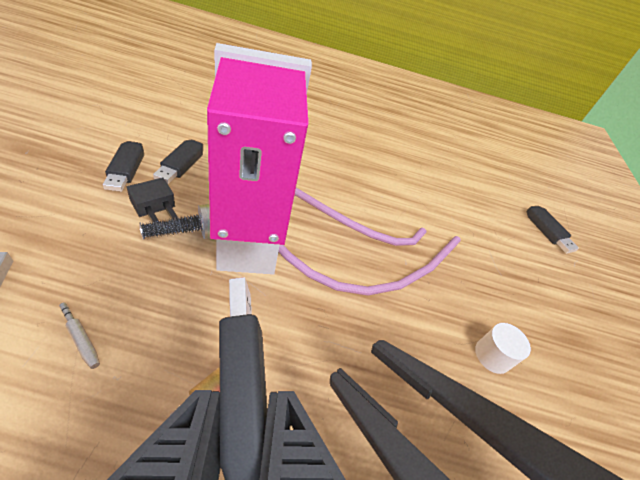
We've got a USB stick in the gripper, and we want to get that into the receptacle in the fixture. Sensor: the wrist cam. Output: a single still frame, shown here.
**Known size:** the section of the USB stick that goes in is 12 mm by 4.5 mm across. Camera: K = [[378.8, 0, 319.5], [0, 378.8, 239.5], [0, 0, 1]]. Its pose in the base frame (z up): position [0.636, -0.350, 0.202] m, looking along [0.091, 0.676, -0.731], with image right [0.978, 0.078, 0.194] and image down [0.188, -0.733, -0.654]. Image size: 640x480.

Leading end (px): [240, 286]
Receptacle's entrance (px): [250, 164]
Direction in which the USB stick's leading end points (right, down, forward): [-0.15, -0.84, 0.52]
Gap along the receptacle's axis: 45.2 mm
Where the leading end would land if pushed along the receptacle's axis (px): [250, 186]
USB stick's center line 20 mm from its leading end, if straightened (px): [234, 350]

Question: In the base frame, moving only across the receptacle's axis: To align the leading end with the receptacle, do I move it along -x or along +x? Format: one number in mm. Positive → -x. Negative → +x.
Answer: 0.6

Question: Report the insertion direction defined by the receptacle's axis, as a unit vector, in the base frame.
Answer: [-0.14, 0.99, 0.00]

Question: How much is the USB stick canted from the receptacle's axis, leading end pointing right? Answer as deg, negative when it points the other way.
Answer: -7

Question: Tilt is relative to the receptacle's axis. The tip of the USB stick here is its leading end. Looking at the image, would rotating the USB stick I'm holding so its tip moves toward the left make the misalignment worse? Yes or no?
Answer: Yes

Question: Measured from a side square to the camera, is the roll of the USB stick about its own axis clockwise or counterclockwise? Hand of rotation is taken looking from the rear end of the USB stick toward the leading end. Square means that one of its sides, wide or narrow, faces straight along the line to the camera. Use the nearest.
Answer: Counterclockwise

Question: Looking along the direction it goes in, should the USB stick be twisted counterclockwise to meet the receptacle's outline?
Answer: No.

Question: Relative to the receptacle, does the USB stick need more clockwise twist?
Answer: Yes.

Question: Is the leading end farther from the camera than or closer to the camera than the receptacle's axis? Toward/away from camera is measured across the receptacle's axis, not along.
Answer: Farther

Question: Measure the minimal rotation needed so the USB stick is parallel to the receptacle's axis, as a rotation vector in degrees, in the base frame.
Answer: [-8, -1, -7]

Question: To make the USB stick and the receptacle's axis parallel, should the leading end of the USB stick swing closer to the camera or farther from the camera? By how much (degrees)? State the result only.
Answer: 8 degrees farther

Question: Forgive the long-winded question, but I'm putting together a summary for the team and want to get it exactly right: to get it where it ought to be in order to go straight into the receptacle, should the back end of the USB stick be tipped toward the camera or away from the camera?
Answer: Toward
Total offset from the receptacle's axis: 10.1 mm
